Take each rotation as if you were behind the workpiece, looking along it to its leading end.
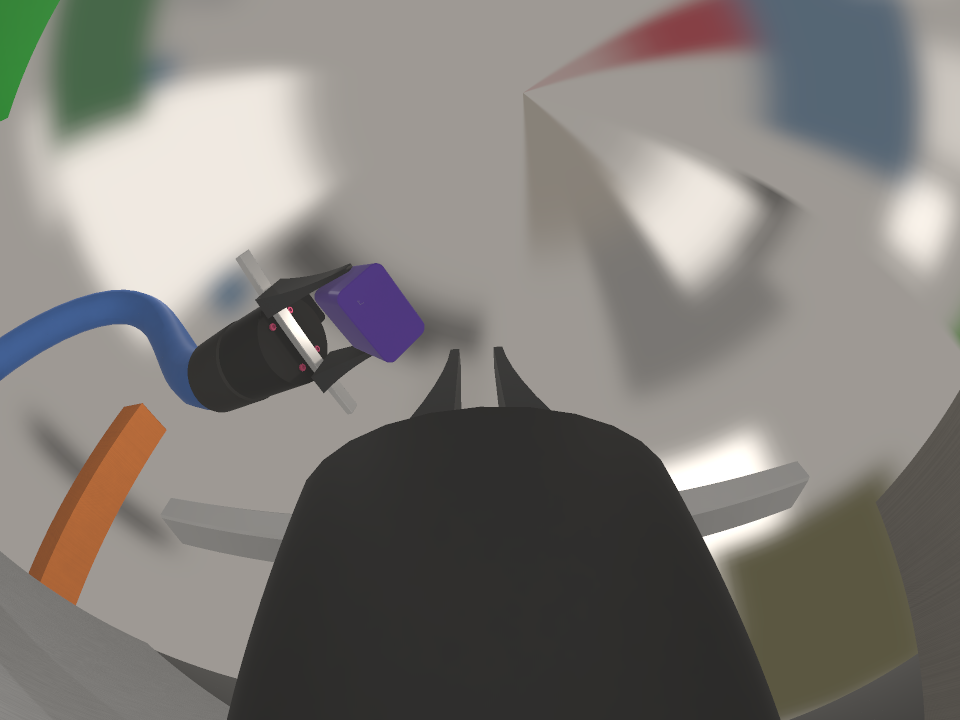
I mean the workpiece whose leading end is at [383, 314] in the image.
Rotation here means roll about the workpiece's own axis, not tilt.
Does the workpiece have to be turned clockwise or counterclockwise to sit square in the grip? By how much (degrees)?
Counterclockwise, 5.7 degrees
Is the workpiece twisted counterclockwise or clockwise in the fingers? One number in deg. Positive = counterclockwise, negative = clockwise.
-5.7
